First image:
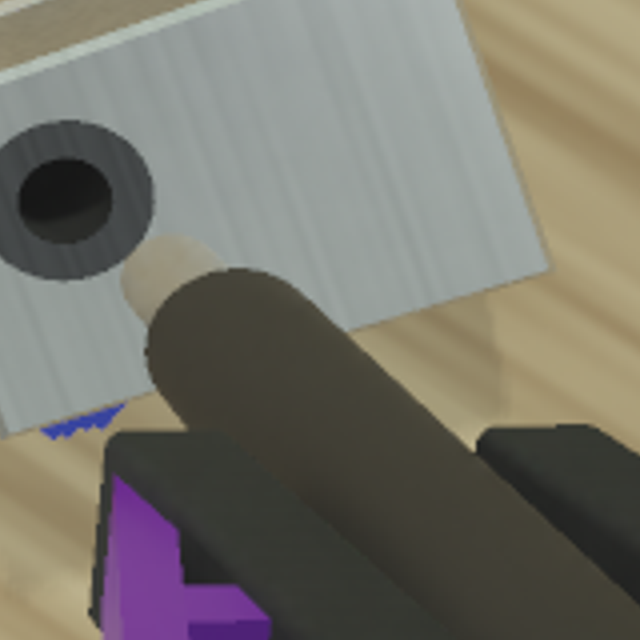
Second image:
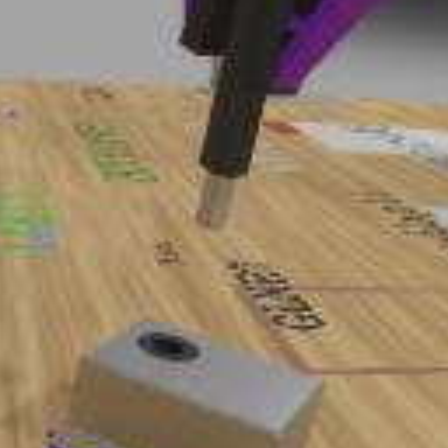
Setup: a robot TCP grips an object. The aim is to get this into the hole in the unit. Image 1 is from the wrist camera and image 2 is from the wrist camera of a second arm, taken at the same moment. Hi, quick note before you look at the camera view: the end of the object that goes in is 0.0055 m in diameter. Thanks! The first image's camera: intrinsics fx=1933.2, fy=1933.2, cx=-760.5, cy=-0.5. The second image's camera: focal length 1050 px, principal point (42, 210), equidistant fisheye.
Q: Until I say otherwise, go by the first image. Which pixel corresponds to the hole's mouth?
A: (64, 201)
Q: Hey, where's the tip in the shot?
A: (166, 274)
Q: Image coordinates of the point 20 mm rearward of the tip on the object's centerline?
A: (300, 420)
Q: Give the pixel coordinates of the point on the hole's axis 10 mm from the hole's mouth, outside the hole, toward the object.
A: (101, 249)
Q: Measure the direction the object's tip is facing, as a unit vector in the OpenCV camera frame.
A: [0.14, -0.21, 0.97]
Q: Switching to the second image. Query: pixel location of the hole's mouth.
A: (168, 347)
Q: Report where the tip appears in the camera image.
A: (208, 226)
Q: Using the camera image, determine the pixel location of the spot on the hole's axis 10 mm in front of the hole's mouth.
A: (179, 296)
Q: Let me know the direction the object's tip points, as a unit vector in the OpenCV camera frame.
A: [-0.18, 0.93, 0.33]
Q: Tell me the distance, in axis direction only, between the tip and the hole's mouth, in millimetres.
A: 23.2
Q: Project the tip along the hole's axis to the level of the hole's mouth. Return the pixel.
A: (181, 345)
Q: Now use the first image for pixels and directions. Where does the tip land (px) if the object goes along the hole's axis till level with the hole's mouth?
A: (71, 158)
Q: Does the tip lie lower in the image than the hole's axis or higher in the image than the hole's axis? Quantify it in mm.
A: 3.1 mm higher
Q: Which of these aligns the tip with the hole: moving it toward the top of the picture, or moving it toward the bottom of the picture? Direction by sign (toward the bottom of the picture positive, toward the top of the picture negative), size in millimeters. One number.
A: 3.1
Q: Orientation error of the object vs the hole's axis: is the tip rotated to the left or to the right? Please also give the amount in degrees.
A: 2 deg left
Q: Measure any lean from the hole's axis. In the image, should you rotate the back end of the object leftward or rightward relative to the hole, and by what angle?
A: Leftward, 2°
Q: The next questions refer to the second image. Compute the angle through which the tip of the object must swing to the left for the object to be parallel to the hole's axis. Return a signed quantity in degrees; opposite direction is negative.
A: -1
